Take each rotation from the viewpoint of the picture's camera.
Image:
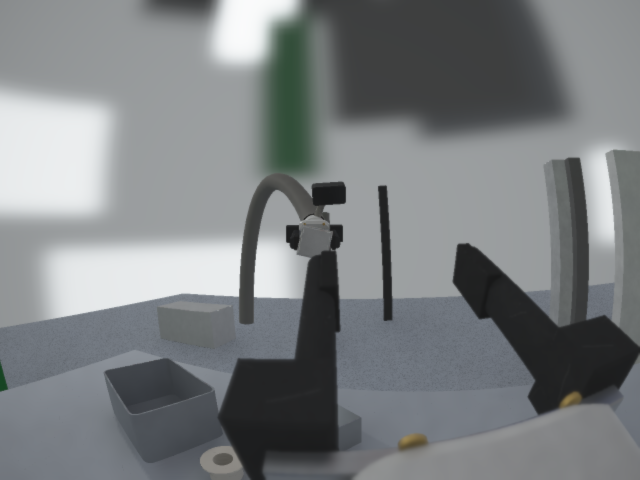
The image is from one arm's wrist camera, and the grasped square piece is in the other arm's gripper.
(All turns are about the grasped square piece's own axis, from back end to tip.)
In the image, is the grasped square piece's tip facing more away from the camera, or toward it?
toward
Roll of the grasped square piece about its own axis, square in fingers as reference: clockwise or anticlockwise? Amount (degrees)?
clockwise, 13.9°
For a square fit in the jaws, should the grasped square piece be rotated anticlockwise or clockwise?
anticlockwise
